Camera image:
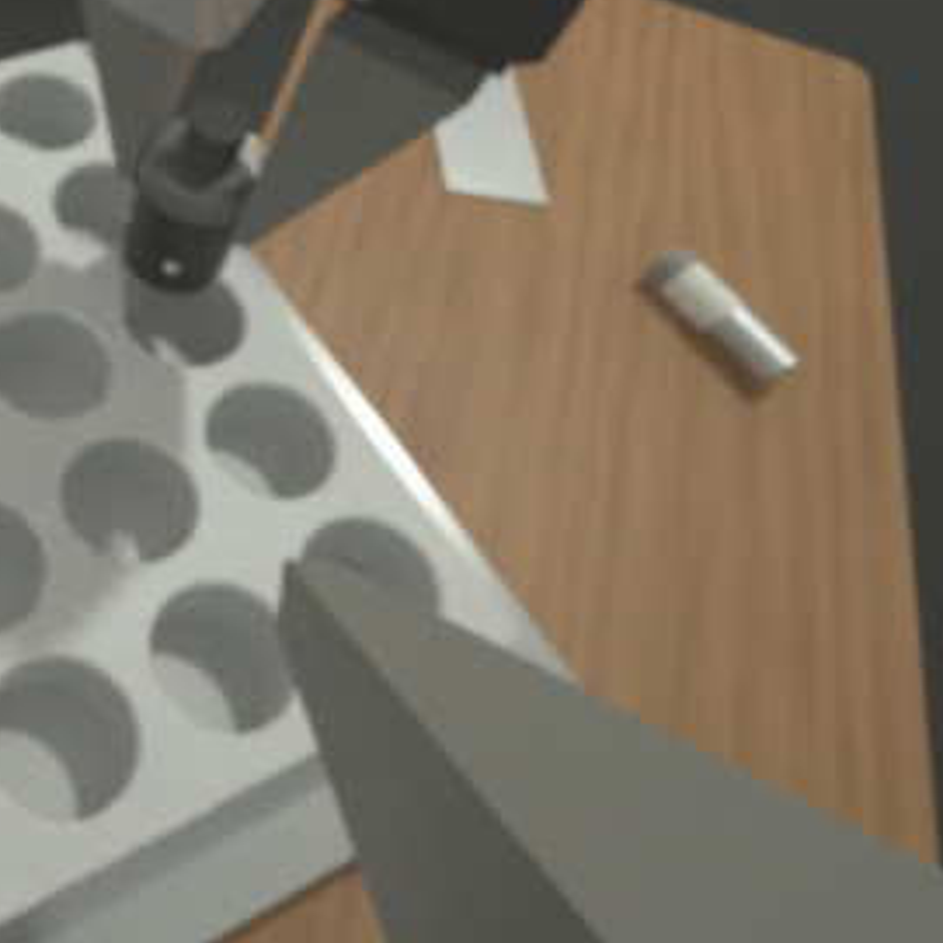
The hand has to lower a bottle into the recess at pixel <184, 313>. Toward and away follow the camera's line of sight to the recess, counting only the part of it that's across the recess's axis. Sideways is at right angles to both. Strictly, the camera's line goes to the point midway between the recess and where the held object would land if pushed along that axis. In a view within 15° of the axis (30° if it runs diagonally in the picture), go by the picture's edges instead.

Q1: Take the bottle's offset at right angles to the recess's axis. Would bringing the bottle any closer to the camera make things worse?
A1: No
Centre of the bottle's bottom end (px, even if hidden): (166, 265)
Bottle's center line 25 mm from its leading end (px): (187, 208)
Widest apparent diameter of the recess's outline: 125 px
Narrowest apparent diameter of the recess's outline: 96 px
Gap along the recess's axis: 3 mm
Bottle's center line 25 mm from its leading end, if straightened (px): (190, 206)
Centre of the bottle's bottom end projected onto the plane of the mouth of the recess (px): (164, 271)
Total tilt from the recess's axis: 2.3 degrees
